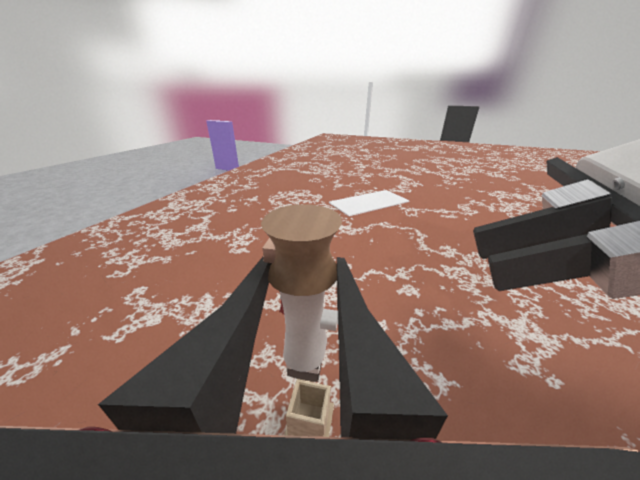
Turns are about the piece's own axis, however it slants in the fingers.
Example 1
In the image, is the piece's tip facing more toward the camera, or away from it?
Away

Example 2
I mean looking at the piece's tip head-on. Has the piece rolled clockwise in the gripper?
No

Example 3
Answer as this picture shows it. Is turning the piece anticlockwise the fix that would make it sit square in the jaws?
Yes
